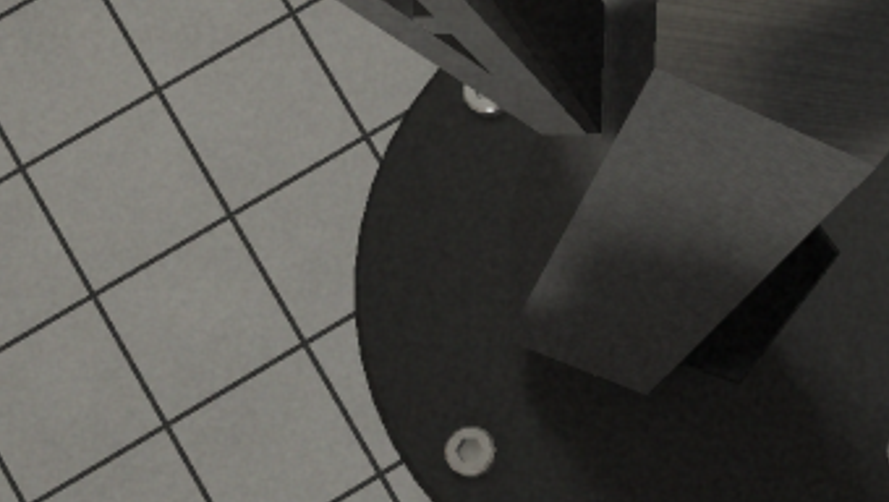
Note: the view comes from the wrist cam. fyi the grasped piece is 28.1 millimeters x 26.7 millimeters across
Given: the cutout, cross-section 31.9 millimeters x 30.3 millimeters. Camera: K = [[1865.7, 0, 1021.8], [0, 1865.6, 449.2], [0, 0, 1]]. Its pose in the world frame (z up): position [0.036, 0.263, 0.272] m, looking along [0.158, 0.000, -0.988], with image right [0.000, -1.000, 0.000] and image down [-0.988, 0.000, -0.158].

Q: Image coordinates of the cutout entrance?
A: [699, 252]
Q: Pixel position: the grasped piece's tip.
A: [612, 276]
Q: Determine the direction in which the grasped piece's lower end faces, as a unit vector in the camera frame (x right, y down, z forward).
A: [-0.37, 0.16, 0.92]
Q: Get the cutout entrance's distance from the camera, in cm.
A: 23.4 cm
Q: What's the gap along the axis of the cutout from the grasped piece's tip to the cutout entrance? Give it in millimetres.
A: 5.6 mm
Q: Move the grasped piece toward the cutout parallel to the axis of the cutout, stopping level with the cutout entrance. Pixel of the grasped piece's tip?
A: [622, 288]
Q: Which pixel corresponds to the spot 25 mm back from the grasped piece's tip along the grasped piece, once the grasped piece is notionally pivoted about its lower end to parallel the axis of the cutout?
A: [560, 218]
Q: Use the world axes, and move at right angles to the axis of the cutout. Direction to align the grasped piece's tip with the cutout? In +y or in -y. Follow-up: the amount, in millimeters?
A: 9.4 mm -y
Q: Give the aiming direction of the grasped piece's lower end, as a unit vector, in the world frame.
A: [-0.01, 0.37, -0.93]
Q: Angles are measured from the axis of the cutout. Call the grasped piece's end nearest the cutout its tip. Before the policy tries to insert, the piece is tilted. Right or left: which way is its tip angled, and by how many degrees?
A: Left, 22 degrees
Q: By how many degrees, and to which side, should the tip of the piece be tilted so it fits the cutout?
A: 22° to the right
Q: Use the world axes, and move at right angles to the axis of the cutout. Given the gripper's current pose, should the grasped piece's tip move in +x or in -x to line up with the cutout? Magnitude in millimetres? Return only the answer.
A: 4.5 mm +x
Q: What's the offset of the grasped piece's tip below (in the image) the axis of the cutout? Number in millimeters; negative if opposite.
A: 4.5
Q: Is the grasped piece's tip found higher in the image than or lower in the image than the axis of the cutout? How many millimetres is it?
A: 4.5 mm lower
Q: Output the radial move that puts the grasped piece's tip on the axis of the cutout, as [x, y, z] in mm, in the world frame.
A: [4.5, -9.4, 0.0]
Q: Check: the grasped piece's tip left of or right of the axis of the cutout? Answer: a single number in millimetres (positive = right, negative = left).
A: -9.4
